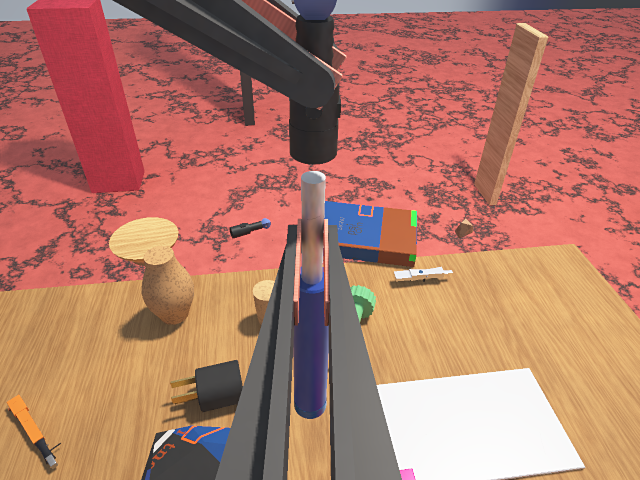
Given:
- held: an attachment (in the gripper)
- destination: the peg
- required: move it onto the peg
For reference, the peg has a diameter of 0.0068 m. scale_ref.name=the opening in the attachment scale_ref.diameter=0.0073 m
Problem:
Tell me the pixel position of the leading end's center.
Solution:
[313, 153]
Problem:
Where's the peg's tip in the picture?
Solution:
[313, 177]
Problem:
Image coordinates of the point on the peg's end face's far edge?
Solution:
[313, 170]
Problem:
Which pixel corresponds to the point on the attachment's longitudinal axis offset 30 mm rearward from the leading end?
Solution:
[314, 35]
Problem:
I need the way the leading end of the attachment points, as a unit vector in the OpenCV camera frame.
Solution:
[-0.02, 0.77, 0.64]
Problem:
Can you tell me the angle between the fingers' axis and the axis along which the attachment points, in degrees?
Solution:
59°
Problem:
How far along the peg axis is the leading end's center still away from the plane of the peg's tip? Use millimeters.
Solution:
7.5 mm
